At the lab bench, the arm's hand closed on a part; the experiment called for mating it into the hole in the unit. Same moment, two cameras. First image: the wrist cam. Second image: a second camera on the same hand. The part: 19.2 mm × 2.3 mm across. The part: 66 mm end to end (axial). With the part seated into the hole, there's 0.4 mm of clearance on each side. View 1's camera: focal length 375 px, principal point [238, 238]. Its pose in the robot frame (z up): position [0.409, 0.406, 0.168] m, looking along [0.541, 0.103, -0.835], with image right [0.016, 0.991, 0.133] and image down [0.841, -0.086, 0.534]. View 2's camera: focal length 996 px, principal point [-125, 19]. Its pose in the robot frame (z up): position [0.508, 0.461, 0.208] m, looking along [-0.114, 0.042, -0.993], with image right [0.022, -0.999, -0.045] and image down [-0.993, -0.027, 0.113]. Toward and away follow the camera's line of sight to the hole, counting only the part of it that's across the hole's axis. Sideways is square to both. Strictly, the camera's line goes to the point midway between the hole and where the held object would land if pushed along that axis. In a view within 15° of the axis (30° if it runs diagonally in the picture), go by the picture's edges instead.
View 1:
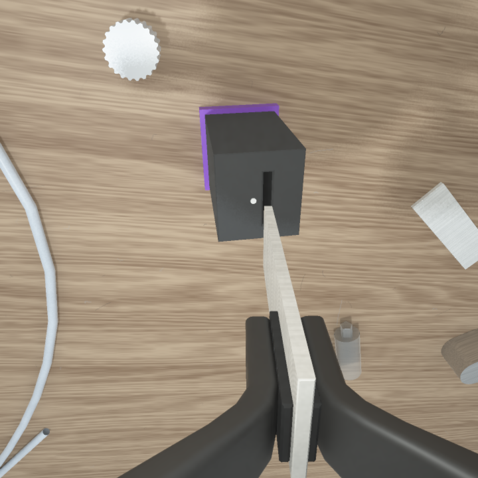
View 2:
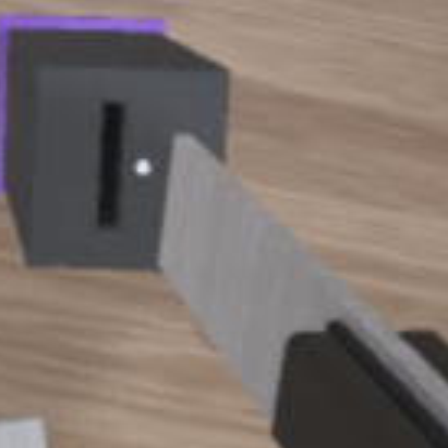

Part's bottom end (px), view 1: [267, 236]
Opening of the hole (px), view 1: [267, 199]
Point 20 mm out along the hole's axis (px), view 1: [280, 229]
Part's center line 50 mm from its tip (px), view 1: [287, 351]
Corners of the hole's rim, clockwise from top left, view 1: [263, 172], [272, 172], [270, 224], [262, 224]
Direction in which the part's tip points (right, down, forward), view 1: [0.00, -0.41, 0.91]
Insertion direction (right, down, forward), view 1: [-0.13, -0.53, 0.83]
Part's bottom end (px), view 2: [173, 200]
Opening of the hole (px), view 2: [110, 165]
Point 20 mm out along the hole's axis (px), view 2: [138, 203]
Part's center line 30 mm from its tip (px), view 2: [277, 323]
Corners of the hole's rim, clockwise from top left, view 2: [104, 103], [123, 103], [117, 227], [98, 226]
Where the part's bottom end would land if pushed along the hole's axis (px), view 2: [139, 159]
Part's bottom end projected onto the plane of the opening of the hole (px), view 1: [255, 203]
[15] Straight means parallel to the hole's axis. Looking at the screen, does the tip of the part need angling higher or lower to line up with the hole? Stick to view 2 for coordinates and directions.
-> Lower
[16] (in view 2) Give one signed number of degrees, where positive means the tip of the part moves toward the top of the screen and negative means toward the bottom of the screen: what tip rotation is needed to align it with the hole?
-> -9
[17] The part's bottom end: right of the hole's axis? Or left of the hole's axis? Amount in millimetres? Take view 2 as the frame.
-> Right, 4.3 mm
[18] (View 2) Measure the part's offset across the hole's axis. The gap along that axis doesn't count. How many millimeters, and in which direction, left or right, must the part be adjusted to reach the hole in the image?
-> 4.3 mm, left
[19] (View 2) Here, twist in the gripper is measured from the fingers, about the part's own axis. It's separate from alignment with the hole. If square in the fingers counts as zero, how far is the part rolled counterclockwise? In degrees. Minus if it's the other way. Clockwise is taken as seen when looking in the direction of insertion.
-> 0
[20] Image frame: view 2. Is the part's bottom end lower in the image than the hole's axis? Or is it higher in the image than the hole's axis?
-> Higher
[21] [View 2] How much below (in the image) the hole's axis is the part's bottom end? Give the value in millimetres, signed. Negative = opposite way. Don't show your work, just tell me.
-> -1.0
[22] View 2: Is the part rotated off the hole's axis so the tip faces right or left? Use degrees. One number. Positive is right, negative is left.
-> -7
